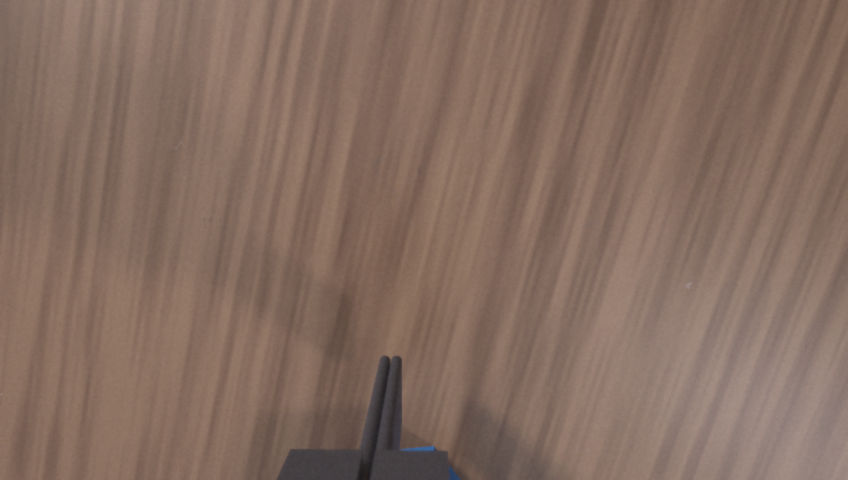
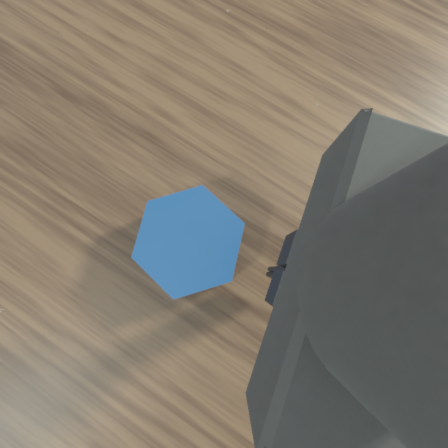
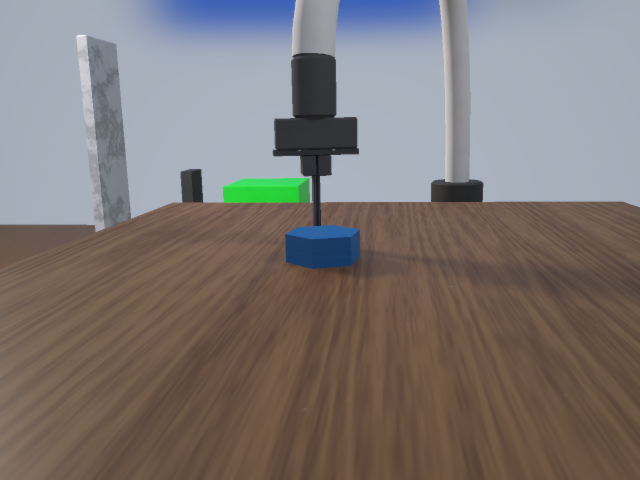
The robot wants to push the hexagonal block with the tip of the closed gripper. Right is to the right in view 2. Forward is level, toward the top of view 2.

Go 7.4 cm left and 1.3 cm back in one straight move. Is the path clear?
No
